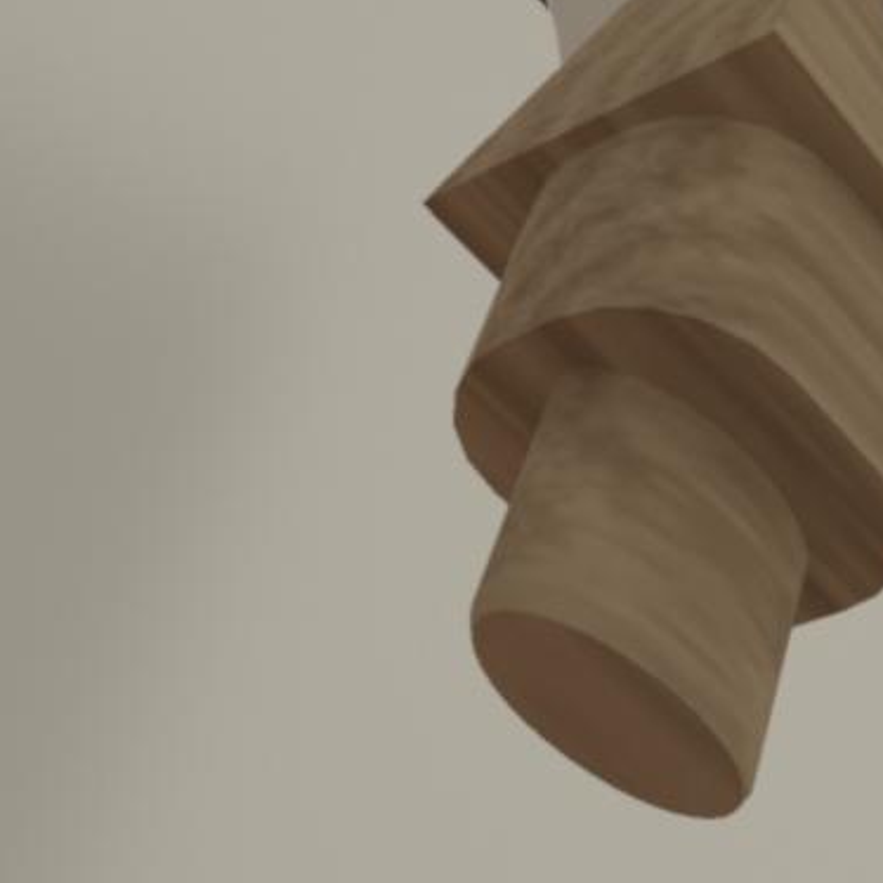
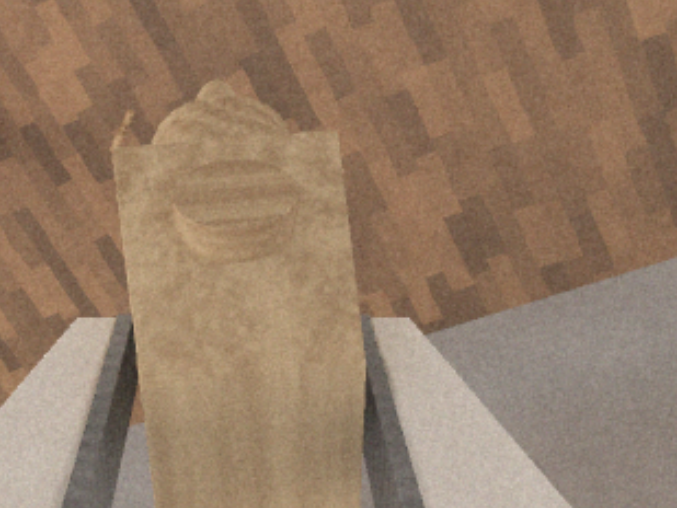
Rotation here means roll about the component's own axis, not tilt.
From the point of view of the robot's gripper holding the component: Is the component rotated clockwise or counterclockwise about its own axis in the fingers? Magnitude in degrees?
2° counterclockwise

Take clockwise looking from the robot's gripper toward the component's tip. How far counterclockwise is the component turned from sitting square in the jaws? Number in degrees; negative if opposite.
2

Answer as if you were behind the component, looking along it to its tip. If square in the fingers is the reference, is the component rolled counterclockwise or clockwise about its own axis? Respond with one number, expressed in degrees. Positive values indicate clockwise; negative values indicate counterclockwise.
-2

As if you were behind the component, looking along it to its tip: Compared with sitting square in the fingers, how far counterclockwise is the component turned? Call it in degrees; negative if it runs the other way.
2

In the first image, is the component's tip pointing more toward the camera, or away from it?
toward
